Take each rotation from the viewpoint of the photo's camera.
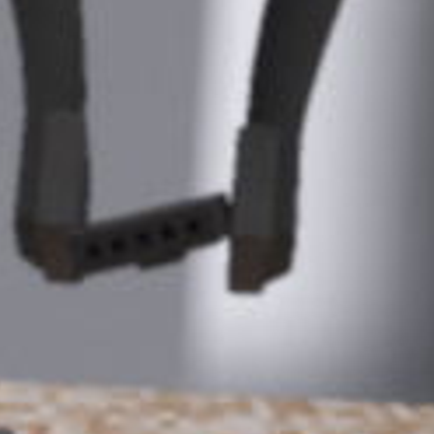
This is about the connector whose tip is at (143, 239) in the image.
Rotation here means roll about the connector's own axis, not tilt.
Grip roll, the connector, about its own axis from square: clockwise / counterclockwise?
Counterclockwise
